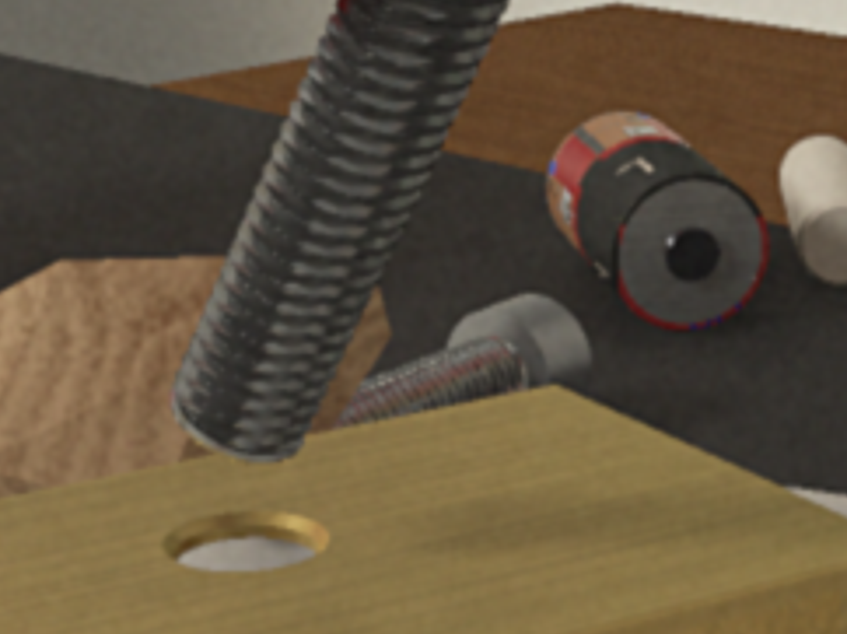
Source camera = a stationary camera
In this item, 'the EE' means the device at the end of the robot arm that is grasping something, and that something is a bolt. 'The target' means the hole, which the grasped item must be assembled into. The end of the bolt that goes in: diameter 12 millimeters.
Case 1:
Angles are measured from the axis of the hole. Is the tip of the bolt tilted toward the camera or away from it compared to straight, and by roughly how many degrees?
Away from the camera, 20.4°
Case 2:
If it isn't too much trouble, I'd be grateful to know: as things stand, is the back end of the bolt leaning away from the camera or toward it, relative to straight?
Toward
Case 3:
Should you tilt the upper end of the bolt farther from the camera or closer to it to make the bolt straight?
farther
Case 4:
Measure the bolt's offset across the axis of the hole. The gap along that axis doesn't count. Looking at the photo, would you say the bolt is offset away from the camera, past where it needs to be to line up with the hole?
No
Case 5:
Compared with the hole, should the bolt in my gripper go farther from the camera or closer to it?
It should go farther from the camera.
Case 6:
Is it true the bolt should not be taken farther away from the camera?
No
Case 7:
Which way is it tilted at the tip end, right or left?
left
